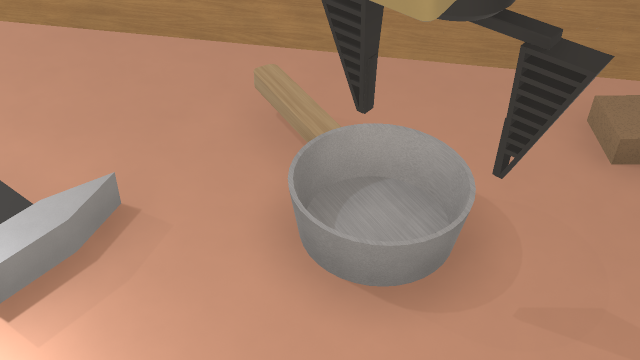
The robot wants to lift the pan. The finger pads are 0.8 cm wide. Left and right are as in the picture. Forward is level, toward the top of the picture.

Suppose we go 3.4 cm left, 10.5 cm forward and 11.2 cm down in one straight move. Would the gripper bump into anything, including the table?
Yes.
